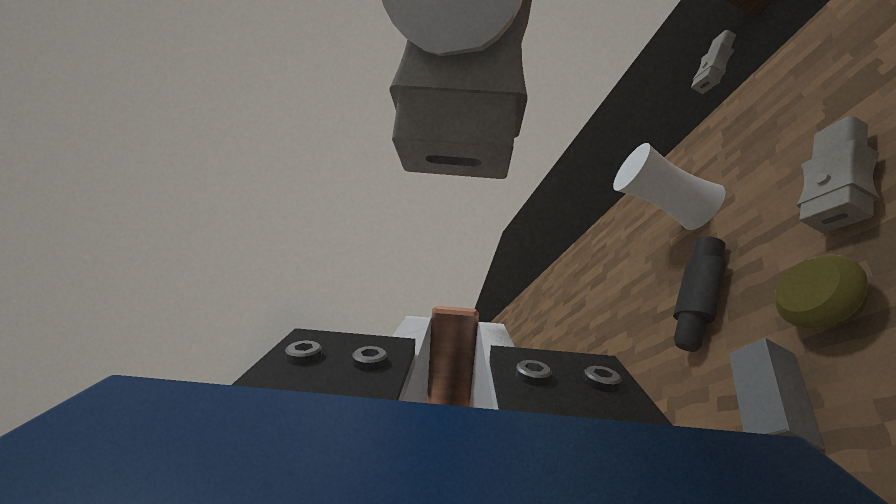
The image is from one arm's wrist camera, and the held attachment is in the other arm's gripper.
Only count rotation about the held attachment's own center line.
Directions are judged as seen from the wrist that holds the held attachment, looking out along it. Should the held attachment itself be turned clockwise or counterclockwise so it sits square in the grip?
clockwise
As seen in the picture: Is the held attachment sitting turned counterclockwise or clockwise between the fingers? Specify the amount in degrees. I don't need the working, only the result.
clockwise, 4°
